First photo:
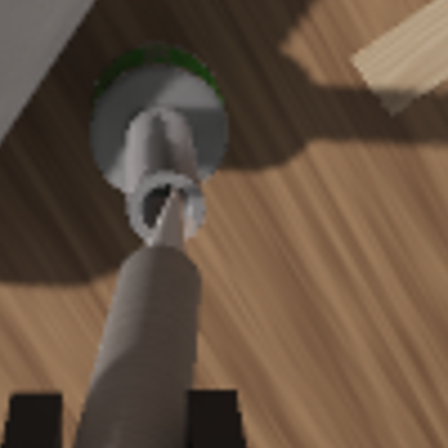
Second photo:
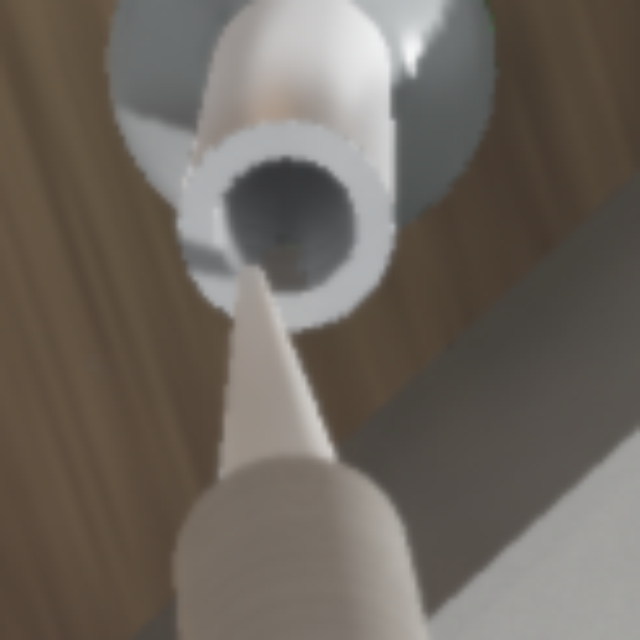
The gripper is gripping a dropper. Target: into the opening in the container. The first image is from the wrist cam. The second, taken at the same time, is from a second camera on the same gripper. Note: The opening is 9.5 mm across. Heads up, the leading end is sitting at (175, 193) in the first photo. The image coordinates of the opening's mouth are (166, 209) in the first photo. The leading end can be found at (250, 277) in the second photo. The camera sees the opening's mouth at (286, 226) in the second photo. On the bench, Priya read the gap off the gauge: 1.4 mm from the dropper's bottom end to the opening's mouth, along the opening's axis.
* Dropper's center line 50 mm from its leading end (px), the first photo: (159, 287)
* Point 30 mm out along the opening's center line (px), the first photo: (172, 268)
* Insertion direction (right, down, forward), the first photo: [-0.04, -0.21, 0.98]
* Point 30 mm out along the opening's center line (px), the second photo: (273, 352)
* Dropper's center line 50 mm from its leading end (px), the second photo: (292, 571)
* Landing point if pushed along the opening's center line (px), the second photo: (251, 271)
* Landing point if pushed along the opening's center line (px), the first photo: (175, 190)
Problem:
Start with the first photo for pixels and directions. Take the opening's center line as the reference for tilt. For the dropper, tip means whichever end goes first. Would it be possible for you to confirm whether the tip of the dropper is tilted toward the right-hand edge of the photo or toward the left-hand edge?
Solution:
It is tilted toward the right-hand edge.
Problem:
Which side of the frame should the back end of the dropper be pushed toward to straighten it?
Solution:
Right
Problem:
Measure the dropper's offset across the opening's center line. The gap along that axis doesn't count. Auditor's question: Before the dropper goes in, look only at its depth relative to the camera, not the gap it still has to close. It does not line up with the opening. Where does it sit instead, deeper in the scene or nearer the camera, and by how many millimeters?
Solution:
Nearer the camera, 3.4 mm
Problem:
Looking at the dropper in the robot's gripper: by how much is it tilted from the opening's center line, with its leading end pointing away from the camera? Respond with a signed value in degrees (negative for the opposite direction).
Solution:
3
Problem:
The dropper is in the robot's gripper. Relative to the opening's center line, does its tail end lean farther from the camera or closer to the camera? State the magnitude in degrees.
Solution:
Closer, 3°
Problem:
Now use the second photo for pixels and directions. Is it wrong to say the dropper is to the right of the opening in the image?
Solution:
Yes
